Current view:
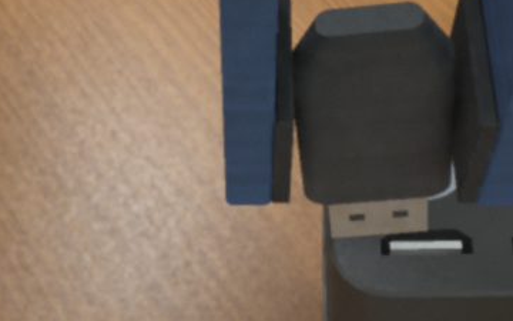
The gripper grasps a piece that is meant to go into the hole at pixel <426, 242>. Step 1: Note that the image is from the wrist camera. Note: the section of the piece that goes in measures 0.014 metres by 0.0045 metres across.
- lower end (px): [378, 224]
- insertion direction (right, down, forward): [0.06, 0.56, 0.83]
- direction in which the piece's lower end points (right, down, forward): [0.12, 0.62, 0.77]
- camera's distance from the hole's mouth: 17.2 cm
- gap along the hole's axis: 10.2 mm
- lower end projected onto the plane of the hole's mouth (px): [375, 264]
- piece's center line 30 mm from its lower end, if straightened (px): [389, 77]

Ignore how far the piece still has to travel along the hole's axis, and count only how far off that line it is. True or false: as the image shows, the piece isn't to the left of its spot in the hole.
False

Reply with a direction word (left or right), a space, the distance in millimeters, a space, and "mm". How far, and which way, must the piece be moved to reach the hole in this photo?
right 7.5 mm

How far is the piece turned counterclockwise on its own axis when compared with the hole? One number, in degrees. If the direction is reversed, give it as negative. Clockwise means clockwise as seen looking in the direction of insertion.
+1

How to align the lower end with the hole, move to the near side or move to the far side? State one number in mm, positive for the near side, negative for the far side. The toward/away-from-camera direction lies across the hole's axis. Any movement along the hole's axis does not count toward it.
-5.2

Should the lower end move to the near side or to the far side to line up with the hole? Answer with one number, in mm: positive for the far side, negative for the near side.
+5.2

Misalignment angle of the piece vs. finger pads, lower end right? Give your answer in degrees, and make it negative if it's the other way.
+7

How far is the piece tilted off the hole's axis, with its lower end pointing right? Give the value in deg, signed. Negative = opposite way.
+5

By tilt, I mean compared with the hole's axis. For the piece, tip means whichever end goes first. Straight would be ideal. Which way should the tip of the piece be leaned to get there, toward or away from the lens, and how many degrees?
Away from the lens, 4°

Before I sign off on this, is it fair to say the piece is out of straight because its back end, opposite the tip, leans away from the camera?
Yes
